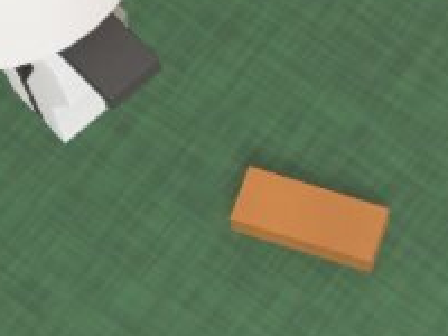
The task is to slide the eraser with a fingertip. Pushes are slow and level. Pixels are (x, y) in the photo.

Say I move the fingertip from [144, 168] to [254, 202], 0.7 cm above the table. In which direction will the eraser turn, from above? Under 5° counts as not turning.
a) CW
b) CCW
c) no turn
c
